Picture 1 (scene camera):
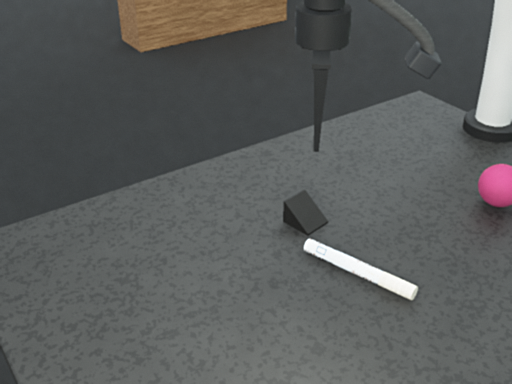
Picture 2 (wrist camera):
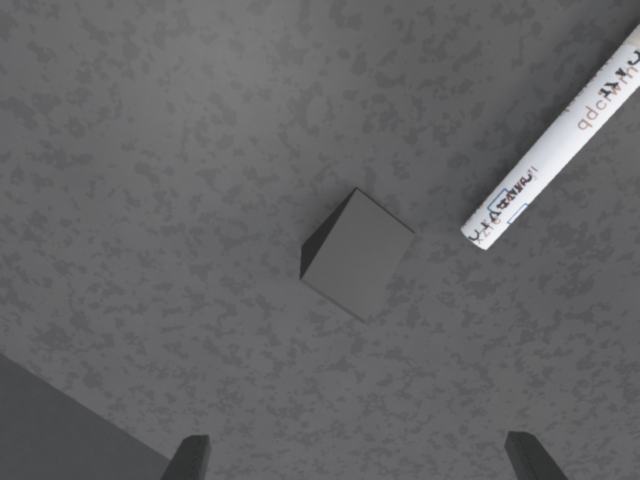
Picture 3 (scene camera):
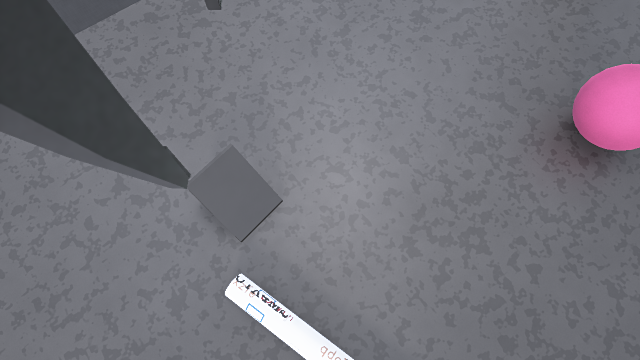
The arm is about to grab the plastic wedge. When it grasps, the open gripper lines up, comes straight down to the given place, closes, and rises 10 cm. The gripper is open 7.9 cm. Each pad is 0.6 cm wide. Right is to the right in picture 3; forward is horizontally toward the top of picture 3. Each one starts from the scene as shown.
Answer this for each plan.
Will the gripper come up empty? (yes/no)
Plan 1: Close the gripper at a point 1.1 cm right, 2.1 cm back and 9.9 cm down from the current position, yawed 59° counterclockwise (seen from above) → yes
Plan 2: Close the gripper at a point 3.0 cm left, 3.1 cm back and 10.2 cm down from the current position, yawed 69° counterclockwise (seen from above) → yes
